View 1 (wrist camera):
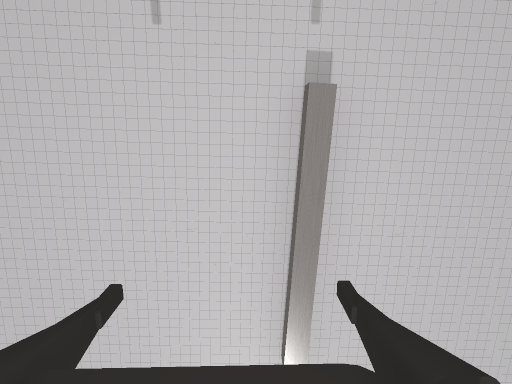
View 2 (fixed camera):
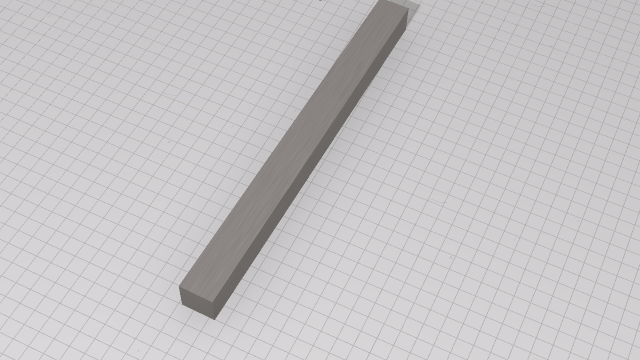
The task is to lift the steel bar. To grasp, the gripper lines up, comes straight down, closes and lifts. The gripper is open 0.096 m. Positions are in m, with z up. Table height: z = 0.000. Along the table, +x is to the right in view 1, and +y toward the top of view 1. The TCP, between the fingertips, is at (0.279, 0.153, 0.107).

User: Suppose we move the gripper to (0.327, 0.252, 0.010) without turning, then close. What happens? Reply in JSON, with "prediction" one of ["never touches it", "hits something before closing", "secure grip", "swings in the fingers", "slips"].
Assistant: {"prediction": "swings in the fingers"}
